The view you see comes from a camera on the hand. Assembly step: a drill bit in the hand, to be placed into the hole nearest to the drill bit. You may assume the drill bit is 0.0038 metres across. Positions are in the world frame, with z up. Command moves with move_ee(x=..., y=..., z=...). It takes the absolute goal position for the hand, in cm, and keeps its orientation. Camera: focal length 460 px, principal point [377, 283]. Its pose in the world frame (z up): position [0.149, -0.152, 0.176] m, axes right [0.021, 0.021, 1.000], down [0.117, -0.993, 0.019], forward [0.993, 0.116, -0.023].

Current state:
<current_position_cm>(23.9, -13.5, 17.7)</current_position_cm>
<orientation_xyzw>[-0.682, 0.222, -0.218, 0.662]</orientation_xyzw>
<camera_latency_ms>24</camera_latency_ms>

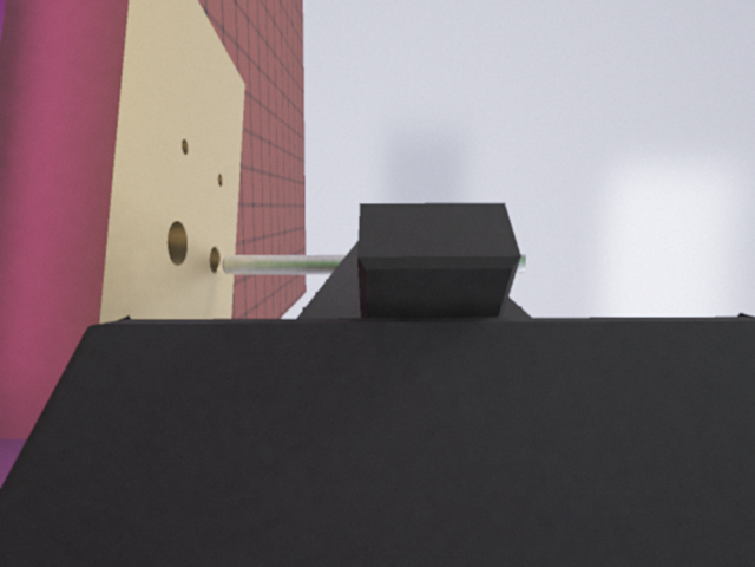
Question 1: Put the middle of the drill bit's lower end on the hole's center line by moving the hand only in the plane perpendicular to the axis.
move_ee(x=23.8, y=-13.4, z=17.7)
